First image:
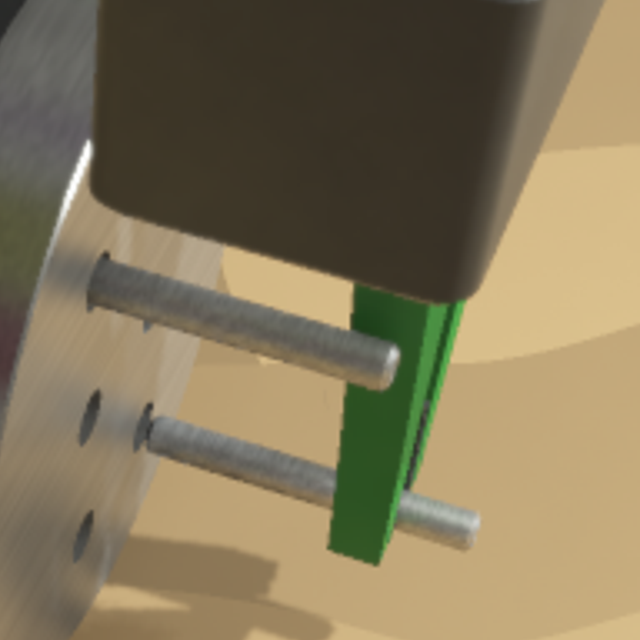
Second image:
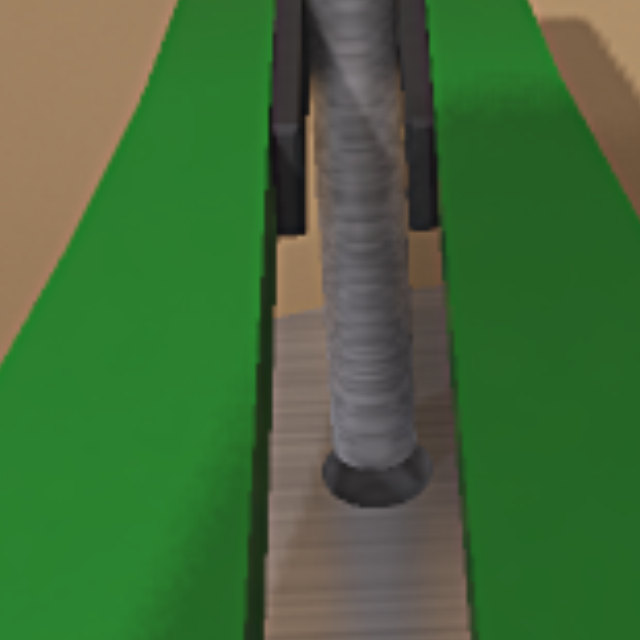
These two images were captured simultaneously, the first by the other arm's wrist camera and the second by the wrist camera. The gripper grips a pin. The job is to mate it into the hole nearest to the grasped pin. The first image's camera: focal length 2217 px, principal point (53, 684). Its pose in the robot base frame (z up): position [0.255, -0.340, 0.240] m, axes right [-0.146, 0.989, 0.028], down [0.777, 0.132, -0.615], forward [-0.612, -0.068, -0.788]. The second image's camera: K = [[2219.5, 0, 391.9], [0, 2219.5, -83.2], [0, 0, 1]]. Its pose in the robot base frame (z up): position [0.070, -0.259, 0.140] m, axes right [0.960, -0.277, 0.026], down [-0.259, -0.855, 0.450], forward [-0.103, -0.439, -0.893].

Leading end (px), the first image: (150, 432)
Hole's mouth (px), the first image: (143, 426)
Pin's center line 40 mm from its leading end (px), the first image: (438, 521)
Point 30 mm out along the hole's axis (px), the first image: (357, 493)
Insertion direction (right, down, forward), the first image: [-0.92, -0.32, 0.21]
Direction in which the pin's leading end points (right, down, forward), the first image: [-0.92, -0.32, 0.21]
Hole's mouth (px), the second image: (377, 469)
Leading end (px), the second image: (375, 450)
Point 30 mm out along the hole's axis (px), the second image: (356, 70)
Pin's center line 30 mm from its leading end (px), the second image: (353, 48)
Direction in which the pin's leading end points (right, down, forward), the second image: [0.04, 0.89, 0.45]
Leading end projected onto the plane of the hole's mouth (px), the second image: (375, 462)
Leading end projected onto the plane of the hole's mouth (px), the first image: (143, 430)
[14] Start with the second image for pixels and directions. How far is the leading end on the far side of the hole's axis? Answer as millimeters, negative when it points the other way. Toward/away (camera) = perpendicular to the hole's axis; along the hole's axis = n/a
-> +0.7
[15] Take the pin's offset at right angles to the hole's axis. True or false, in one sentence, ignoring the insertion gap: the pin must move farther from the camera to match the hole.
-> False, it must not move farther from the camera.
